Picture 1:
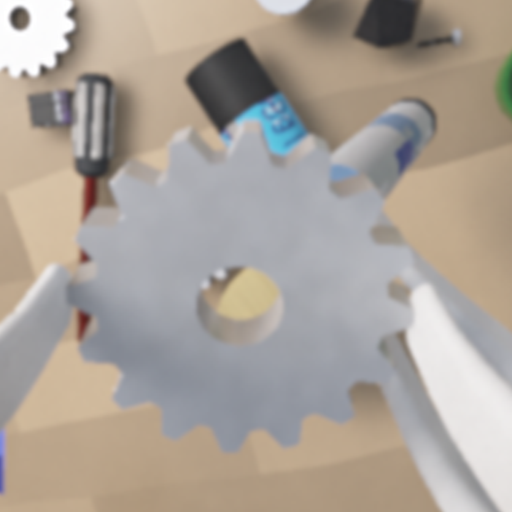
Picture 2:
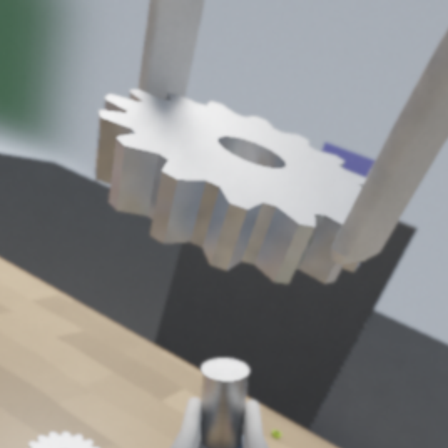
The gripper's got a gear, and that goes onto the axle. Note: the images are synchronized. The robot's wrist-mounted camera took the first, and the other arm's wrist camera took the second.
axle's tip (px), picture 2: x=225, y=369
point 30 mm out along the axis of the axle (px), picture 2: x=232, y=232
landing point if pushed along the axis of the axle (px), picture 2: x=226, y=365
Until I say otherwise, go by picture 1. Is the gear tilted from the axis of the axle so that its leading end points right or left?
left
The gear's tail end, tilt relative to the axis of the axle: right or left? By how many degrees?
20.5° right
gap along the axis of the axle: 35 mm
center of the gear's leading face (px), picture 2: x=235, y=204
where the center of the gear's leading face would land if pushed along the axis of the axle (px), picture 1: x=303, y=221
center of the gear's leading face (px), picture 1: x=240, y=282
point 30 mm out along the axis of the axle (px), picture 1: x=258, y=282
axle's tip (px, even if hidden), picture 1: x=309, y=229
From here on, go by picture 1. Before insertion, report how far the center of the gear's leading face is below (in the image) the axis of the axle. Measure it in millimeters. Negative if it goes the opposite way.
-2
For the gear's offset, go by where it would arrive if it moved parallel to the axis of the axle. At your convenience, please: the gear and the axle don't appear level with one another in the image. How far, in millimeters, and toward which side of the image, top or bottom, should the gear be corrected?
Toward the bottom, 2 mm
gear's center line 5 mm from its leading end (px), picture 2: x=244, y=177
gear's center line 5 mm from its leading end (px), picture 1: x=240, y=295
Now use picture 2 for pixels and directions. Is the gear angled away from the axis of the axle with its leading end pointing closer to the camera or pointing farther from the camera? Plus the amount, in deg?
14.3° farther
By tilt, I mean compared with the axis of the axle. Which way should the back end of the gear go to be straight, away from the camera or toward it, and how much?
Away from the camera, 14.3 degrees.
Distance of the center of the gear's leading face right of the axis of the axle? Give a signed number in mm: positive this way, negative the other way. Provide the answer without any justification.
0
